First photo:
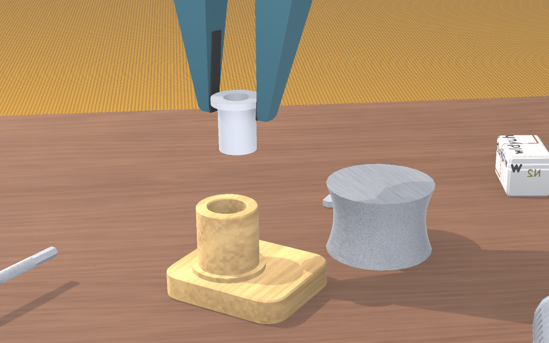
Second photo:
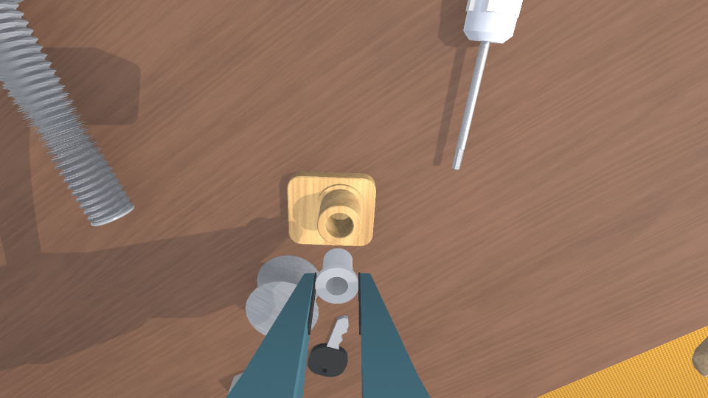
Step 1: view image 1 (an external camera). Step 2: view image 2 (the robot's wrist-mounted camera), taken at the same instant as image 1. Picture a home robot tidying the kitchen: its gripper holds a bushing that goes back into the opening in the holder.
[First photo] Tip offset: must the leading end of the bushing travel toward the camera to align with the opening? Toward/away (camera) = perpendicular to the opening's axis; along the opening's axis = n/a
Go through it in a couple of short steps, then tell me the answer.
The first photo: leading end at [237, 148], opening at [227, 205]
The second photo: leading end at [338, 260], opening at [339, 226]
Let g be the gap along the axis, d the offset away from the first photo's camera, and s the offset to the right in the first photo
s ≈ 3.8 mm
In the first photo it looks 17.7 mm out along the axis: 0.92 g + 0.39 d = 17.7
In the second photo it looks 0.5 mm across the axis (right is positive): 0.58 d - 0.82 s = 0.5
Solving: g = 16.6 mm, d = 6.2 mm
=> Yes
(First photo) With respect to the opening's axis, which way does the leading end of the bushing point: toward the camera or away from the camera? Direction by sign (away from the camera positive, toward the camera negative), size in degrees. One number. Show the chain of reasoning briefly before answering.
Leading end at [237, 148]
10 mm back along its center line: [237, 118]
If it were straight, that would be at [237, 118]
The difference has a component of 0.1 px away from the camera
At about 1.01 px/mm, that's 0.1 / 1.01 = 0.1 mm
Its tail end leans asin(0.1 / 10) = 1° that way, so its leading end points toward the camera
=> -1
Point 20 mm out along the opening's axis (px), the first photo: [225, 145]
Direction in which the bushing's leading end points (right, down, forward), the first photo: [0.02, 0.94, 0.35]
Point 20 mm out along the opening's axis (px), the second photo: [337, 249]
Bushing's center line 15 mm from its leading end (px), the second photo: [337, 283]
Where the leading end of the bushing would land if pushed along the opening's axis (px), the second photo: [339, 240]
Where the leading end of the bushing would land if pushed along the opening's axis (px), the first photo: [239, 197]
